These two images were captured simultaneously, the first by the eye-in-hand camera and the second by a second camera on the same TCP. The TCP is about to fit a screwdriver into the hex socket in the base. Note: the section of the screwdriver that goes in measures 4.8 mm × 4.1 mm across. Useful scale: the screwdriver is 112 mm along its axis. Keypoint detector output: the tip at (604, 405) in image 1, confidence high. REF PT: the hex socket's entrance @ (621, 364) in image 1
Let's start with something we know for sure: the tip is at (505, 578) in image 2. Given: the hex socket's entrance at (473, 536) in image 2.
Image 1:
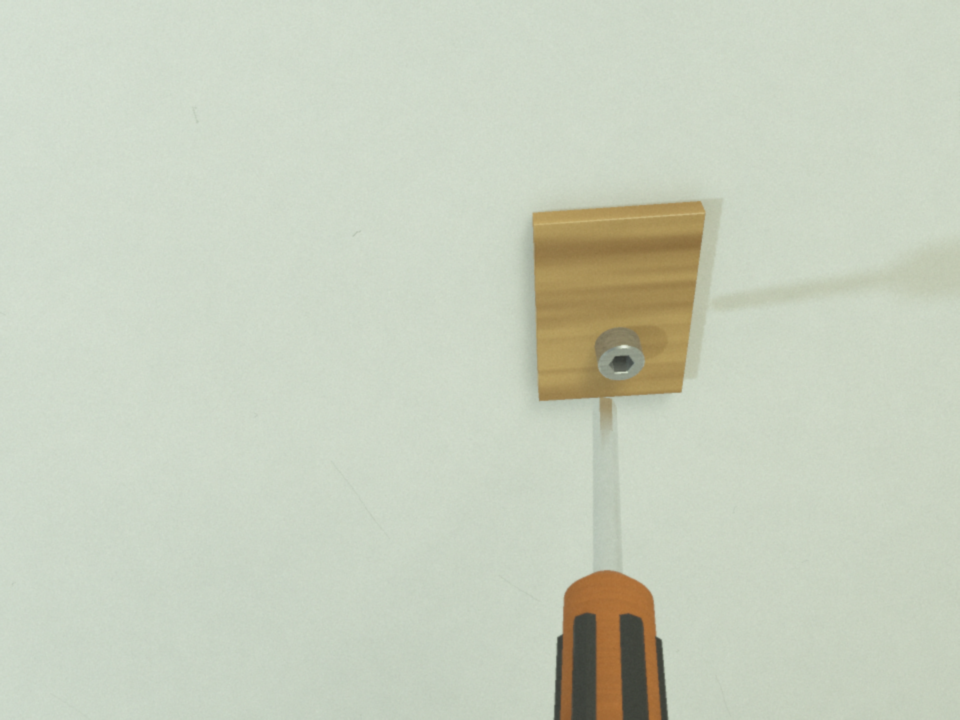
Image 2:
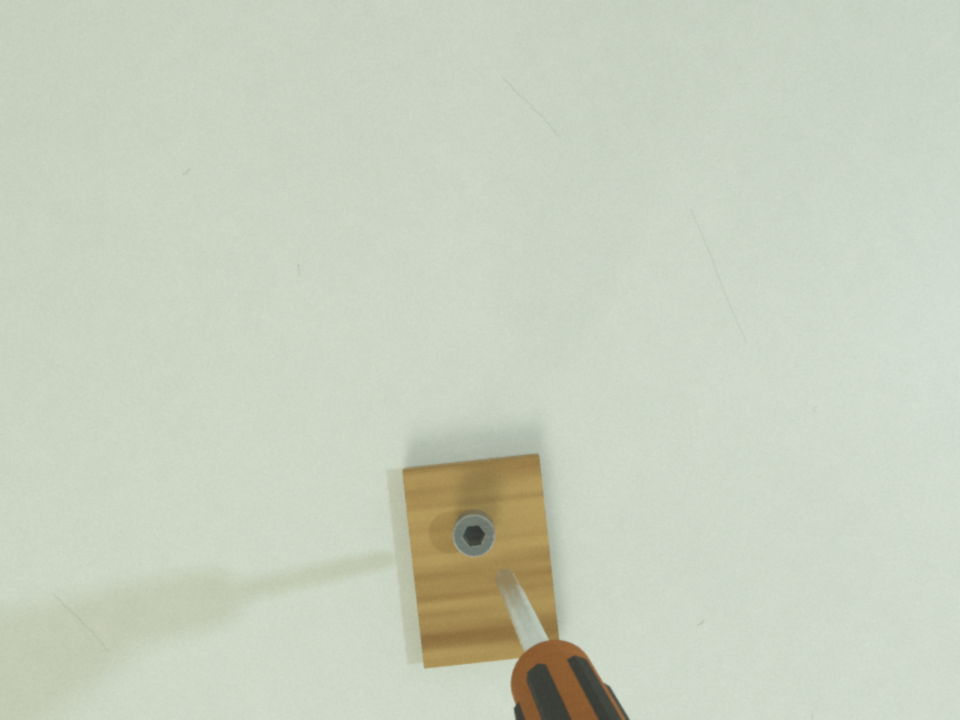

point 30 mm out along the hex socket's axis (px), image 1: (644, 467)
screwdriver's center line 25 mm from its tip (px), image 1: (606, 496)
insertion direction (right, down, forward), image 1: [-0.01, -0.66, 0.75]
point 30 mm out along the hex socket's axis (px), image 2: (473, 569)
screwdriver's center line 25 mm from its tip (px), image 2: (526, 624)
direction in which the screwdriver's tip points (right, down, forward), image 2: [-0.13, -0.08, 0.99]
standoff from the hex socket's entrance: 18.0 mm
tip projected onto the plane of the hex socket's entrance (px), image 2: (502, 556)
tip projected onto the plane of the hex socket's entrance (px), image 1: (593, 346)
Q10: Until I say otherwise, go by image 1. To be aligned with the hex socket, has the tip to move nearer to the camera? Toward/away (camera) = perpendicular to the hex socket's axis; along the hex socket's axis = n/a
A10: no
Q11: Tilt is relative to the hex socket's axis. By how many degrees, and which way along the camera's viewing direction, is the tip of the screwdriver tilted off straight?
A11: 6° away from the camera
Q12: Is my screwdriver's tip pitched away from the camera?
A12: Yes.
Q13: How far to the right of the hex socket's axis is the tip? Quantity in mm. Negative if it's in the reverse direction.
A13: -5.1
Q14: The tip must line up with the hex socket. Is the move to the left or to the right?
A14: right
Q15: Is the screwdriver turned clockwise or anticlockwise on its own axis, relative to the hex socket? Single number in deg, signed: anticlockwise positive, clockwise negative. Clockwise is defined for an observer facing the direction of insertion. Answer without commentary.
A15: -4
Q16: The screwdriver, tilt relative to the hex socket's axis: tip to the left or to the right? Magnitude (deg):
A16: 6° right
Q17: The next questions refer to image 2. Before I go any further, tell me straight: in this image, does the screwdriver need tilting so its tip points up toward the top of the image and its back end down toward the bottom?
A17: No
